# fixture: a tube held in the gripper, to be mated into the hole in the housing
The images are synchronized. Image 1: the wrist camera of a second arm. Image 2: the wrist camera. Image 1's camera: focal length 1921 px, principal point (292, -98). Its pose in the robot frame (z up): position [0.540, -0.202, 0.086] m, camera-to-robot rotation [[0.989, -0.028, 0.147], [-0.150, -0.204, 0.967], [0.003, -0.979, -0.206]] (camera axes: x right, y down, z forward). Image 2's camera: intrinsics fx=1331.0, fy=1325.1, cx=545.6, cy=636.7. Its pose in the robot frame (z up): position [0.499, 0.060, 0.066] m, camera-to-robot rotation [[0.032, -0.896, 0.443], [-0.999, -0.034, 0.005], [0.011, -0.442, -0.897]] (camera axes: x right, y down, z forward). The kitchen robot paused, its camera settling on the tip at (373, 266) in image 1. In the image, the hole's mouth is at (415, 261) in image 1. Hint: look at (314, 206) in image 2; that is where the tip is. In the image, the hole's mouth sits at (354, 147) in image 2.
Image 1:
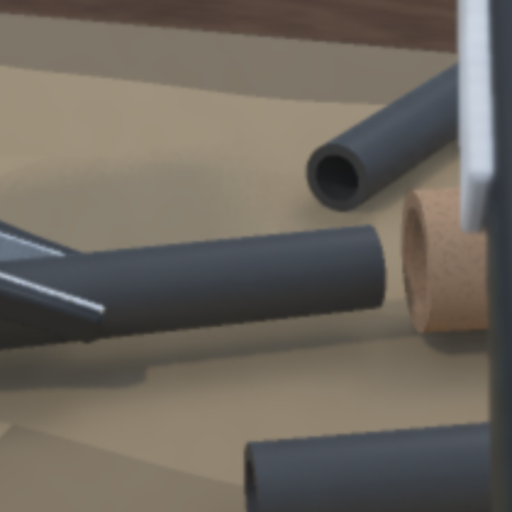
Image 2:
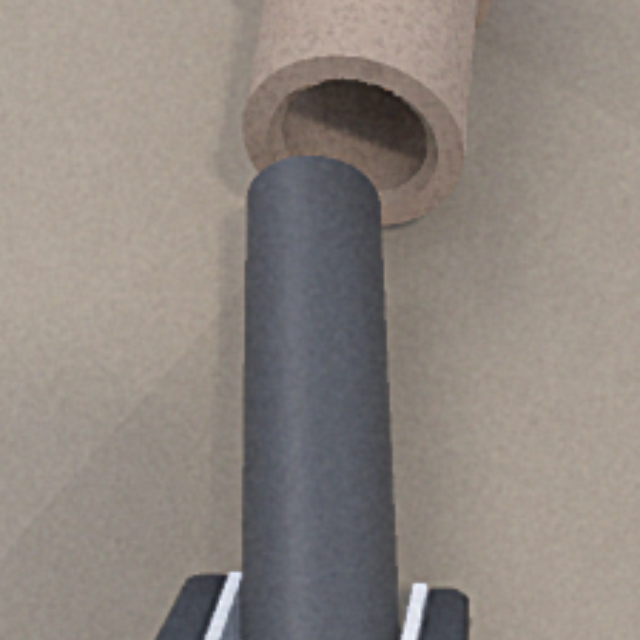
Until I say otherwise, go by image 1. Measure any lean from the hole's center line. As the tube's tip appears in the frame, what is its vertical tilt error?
Tip tilted up
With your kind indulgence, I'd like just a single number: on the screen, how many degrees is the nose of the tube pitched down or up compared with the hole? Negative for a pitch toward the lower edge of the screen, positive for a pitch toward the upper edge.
+3°
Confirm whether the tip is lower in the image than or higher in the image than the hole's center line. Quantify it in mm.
0 mm
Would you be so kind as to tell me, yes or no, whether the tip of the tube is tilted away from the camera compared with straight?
Yes
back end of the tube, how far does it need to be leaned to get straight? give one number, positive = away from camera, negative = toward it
+7°
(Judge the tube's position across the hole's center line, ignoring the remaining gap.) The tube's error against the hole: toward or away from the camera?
Away
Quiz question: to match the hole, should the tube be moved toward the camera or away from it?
Toward it
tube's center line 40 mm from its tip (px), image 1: (131, 291)
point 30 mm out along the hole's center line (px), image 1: (230, 271)
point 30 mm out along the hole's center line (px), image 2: (323, 382)
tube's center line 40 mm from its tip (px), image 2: (319, 541)
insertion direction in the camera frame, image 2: [0.03, -0.90, 0.44]
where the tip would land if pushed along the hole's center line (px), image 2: (320, 161)
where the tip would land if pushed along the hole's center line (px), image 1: (410, 264)
